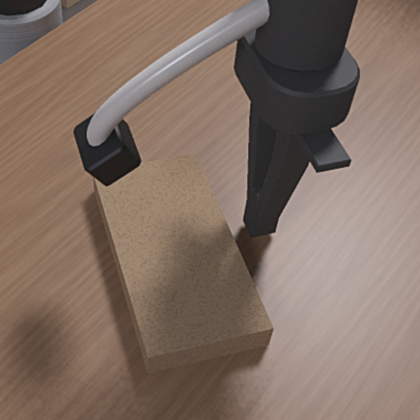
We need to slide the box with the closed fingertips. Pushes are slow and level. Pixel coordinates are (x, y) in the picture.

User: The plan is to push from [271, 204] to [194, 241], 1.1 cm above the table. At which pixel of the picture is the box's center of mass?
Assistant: [174, 252]

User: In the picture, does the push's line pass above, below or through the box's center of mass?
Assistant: Through it

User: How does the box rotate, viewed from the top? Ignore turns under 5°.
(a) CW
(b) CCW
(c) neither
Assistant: c
